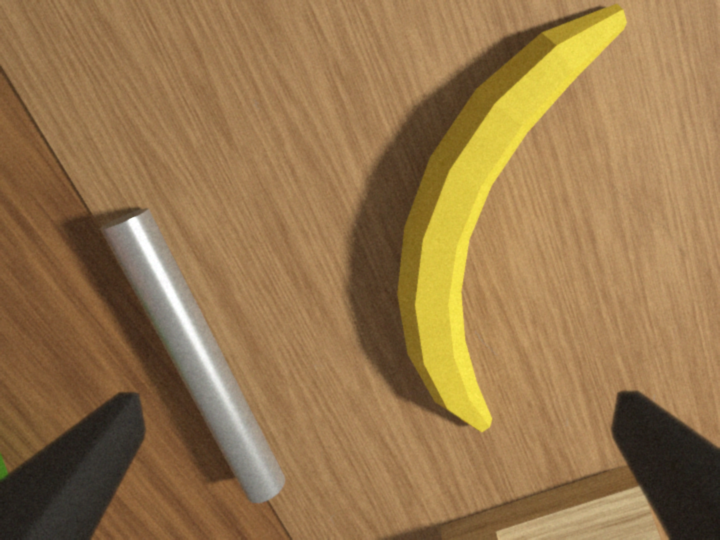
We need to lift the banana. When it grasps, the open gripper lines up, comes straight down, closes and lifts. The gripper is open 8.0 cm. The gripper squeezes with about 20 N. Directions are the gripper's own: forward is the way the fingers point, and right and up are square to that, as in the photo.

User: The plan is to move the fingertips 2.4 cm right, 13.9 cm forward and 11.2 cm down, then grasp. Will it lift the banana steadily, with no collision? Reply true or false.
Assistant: false
